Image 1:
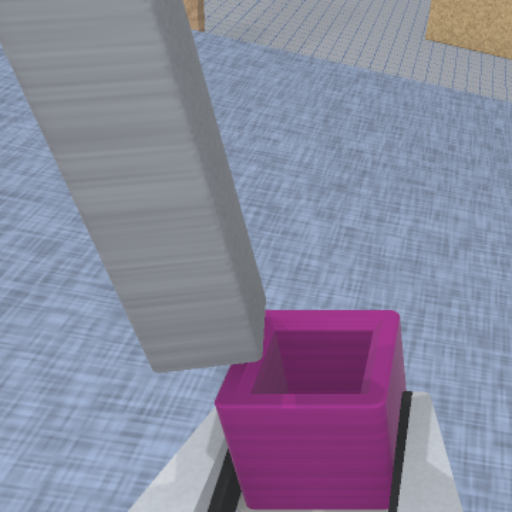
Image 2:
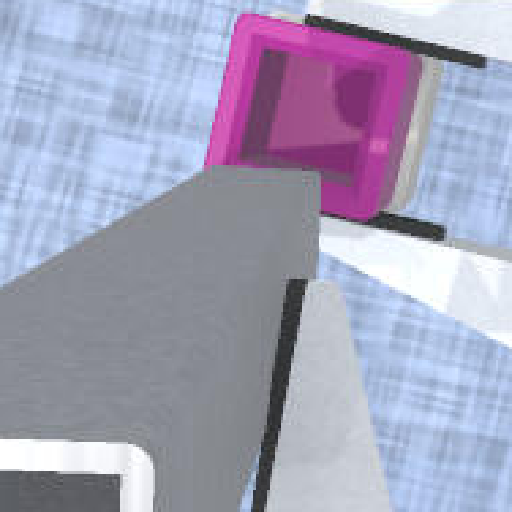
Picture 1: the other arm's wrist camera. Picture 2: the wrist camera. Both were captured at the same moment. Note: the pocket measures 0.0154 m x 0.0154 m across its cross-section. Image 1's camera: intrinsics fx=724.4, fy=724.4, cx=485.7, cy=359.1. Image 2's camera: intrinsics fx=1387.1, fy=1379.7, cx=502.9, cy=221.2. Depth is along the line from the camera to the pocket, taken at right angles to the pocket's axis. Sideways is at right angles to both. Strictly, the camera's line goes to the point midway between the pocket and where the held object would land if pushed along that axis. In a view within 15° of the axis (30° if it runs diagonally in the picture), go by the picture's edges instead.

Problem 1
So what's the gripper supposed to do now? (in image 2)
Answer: Tilt the held beam's back end 6 degrees left, pivoting on its tip. Turn it 10 degrees clockwise, as seen from its back end. Move the held beam 5.4 mm right and 14.1 mm up in the image. Then push it straight in.
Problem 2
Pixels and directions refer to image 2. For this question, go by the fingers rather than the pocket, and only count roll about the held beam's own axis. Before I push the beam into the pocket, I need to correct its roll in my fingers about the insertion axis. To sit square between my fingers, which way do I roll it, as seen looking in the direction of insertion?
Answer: Counterclockwise
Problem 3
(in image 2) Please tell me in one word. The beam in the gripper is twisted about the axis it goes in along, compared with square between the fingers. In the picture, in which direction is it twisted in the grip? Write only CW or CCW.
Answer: CW
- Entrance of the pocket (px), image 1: (313, 353)
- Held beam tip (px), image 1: (212, 331)
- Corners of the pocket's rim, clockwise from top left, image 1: (273, 322), (372, 322), (358, 387), (247, 387)
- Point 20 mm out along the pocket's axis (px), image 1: (291, 231)
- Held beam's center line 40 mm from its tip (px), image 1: (113, 58)
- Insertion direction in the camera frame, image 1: [0.00, 0.79, 0.62]
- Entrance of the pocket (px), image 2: (305, 117)
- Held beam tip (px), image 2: (261, 225)
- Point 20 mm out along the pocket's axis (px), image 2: (275, 119)
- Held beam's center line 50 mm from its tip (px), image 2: (213, 286)
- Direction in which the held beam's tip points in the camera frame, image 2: [-0.08, -0.11, 0.99]
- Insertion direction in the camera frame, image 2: [0.03, -0.09, 1.00]
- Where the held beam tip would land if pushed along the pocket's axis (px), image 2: (265, 223)
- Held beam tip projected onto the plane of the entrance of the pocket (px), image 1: (216, 345)
